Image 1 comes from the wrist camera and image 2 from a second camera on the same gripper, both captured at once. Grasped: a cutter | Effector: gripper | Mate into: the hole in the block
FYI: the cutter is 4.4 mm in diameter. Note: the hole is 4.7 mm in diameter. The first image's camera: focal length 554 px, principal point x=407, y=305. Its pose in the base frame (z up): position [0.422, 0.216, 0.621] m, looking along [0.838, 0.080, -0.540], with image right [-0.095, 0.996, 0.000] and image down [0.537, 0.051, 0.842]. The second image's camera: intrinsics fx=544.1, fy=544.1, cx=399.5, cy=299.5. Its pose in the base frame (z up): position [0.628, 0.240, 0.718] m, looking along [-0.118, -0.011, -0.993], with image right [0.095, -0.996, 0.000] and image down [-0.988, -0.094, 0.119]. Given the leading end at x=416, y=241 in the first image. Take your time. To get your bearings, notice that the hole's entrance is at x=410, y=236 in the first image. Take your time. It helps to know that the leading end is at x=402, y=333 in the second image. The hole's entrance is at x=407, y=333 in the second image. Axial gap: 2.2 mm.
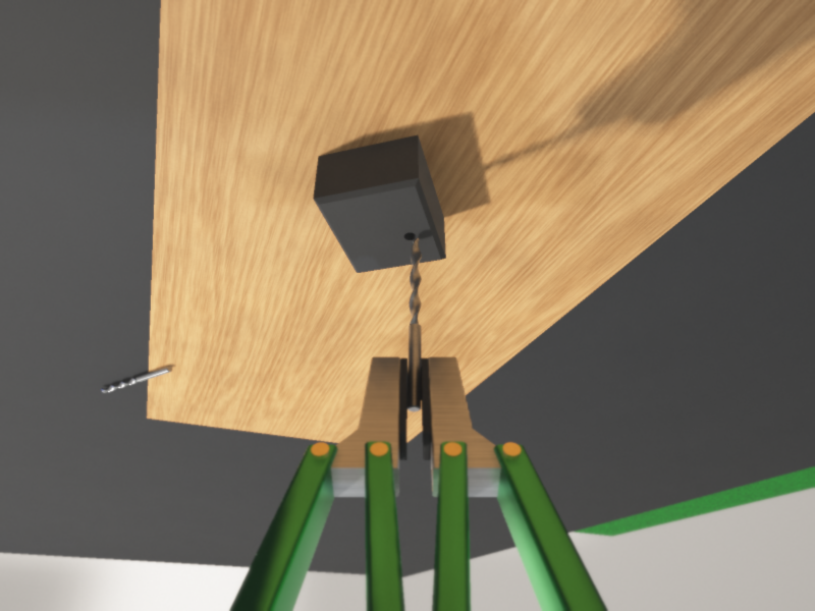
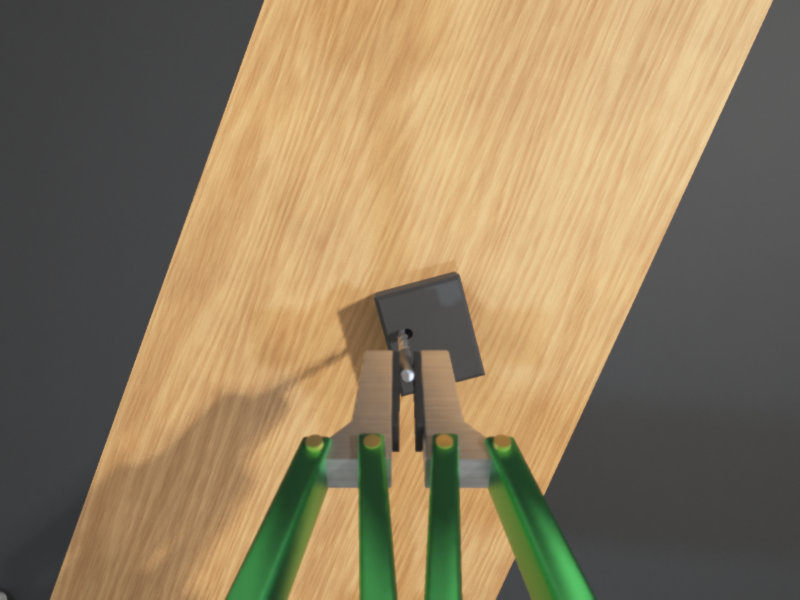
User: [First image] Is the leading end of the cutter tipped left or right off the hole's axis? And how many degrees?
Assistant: right, 1°

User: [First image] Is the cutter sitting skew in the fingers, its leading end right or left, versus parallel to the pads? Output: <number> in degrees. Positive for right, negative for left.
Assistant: 1

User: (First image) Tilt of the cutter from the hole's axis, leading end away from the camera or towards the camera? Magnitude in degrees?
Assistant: away, 1°

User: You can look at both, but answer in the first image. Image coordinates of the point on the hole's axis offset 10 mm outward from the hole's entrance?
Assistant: x=410, y=257

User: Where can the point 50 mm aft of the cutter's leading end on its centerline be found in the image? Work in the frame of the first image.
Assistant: x=414, y=357

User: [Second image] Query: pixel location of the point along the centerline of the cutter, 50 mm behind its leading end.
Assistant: x=405, y=362

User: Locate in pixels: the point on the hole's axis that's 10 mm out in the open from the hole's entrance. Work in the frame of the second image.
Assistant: x=407, y=338

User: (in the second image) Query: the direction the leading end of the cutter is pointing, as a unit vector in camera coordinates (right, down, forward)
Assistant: [-0.02, -0.13, 0.99]

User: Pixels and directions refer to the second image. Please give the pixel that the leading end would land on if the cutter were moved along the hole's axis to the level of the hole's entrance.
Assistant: x=402, y=333

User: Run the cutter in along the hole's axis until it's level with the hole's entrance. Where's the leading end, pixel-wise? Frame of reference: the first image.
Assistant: x=416, y=237
